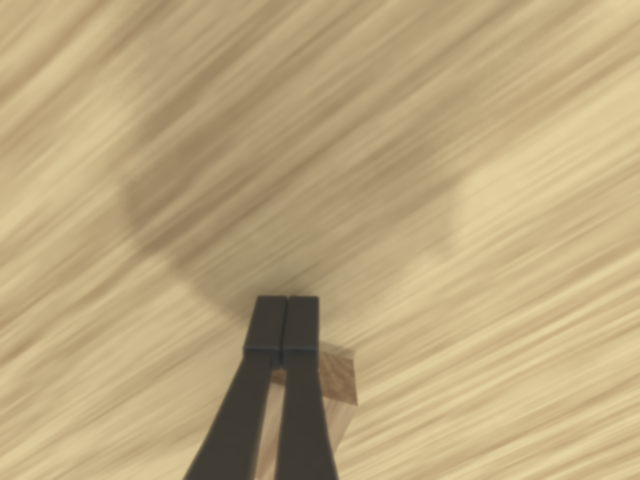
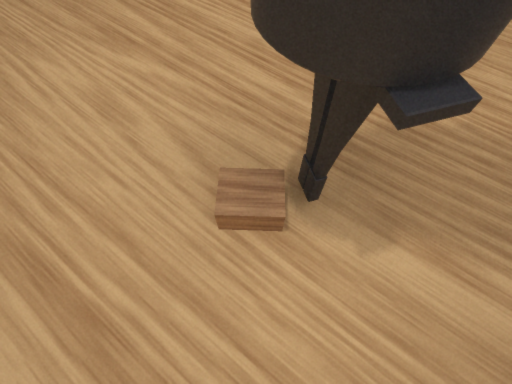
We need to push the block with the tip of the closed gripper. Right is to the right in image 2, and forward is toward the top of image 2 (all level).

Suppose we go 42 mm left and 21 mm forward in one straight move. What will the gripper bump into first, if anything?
The block
